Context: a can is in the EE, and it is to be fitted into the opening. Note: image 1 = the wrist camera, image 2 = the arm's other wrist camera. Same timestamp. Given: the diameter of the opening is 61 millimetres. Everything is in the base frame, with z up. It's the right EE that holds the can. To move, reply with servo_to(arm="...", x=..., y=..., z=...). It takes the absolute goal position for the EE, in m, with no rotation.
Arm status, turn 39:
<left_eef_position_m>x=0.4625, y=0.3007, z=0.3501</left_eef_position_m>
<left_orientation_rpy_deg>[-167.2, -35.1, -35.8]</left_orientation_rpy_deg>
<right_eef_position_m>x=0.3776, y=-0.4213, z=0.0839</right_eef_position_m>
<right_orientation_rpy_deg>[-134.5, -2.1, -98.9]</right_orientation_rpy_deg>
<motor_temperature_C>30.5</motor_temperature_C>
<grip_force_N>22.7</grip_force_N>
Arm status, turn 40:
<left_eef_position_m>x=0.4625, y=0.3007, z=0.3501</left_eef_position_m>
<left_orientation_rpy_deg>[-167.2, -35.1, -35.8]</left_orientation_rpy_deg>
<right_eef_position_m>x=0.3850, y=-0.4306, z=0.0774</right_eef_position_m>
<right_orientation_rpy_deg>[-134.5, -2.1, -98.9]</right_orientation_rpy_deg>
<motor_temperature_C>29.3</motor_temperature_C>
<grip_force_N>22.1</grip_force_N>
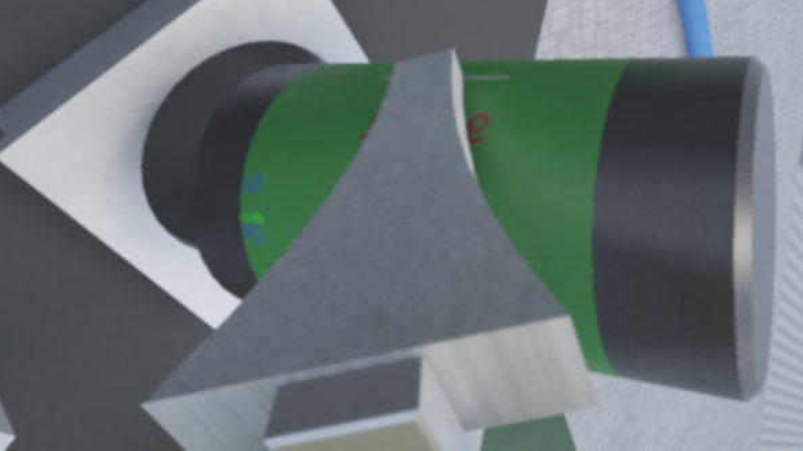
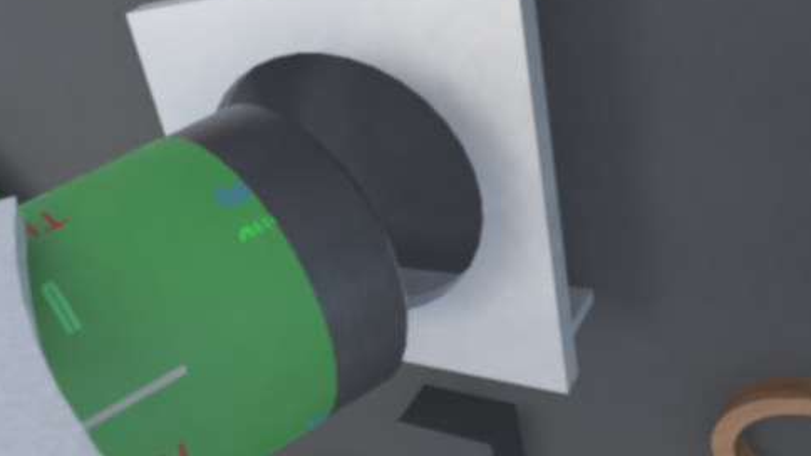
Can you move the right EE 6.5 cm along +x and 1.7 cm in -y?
servo_to(arm="right", x=0.4500, y=-0.4476, z=0.0774)
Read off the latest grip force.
22.1 N
